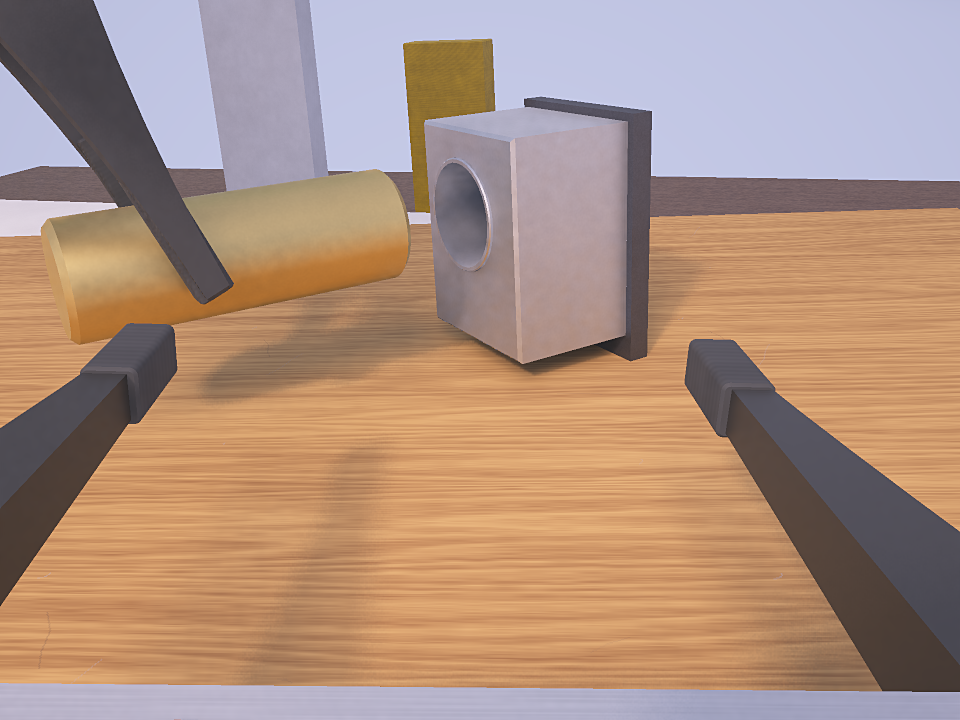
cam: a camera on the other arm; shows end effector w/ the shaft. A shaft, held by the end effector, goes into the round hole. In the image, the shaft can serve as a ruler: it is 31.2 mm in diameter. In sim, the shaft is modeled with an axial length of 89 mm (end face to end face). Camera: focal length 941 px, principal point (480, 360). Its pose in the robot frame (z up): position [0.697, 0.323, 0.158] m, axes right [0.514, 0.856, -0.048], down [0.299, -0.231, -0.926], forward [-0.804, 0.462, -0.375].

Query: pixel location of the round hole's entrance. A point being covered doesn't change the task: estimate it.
(459, 215)
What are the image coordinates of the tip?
(388, 223)
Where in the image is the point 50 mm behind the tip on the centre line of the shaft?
(216, 254)
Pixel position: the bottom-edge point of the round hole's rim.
(469, 267)
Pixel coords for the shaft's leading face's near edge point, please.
(408, 219)
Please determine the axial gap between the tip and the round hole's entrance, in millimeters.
27 mm
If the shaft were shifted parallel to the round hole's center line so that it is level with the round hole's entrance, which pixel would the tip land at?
(470, 208)
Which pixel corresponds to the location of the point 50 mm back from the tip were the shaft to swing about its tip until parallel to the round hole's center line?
(216, 254)
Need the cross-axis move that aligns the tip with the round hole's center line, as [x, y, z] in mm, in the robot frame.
[-6.9, 0.0, -3.5]
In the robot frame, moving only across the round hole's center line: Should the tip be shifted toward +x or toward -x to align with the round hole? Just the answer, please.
-x
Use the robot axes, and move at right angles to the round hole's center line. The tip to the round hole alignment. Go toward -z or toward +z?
-z
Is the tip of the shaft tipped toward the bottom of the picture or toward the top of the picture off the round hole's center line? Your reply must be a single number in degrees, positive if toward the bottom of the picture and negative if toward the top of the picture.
0
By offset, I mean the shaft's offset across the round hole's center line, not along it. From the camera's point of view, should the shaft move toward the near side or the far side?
Toward the far side.
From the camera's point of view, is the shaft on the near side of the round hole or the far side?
The near side.
